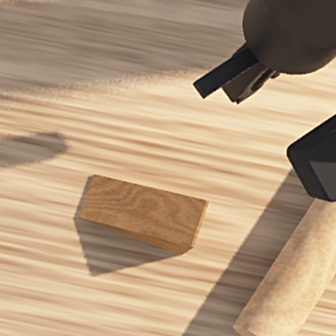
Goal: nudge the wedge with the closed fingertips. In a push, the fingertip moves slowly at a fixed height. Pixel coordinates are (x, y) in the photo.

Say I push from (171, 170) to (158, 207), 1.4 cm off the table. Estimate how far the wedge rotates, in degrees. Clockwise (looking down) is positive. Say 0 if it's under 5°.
0

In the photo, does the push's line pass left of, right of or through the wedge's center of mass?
Through it

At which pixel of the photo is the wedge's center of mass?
(155, 216)
